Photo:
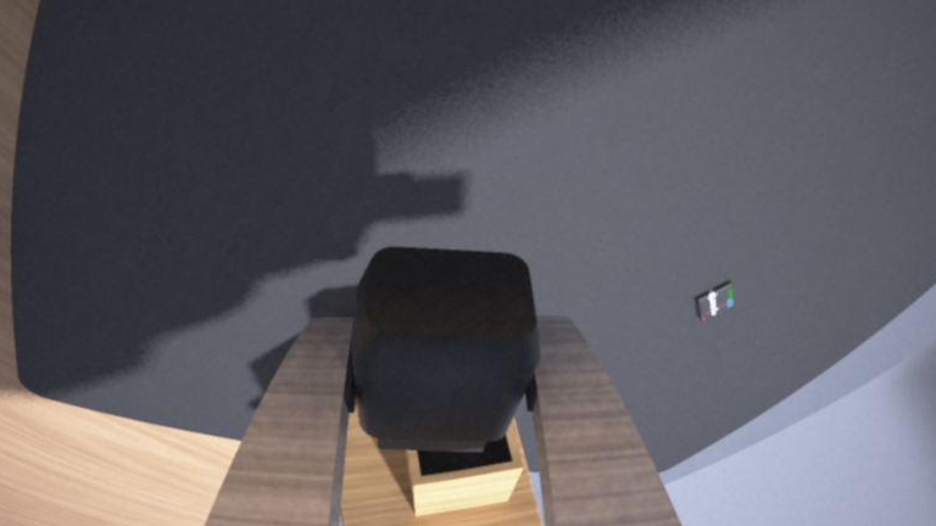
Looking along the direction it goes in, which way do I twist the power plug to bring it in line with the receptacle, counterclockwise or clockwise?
Twist it 9° counterclockwise.
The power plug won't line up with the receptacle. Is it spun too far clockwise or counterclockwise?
It's spun 9° too far clockwise.
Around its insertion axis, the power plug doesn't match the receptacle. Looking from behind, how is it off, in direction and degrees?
Clockwise by 9°
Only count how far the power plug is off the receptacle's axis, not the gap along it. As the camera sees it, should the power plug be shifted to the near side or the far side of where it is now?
the far side
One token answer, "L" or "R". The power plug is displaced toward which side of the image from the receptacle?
L
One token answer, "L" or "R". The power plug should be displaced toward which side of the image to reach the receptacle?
R
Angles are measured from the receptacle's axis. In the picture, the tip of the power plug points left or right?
left
